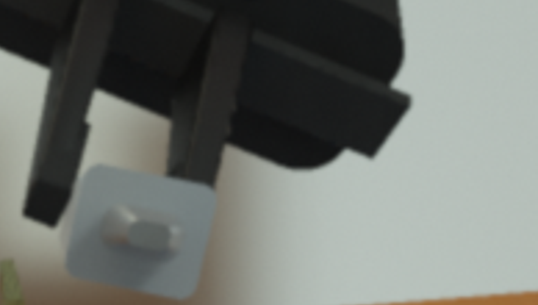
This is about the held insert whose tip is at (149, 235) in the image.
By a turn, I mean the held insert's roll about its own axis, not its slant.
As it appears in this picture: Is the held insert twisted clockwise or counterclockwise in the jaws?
counterclockwise
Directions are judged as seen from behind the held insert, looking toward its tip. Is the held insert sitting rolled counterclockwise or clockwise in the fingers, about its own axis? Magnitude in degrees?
clockwise, 11°
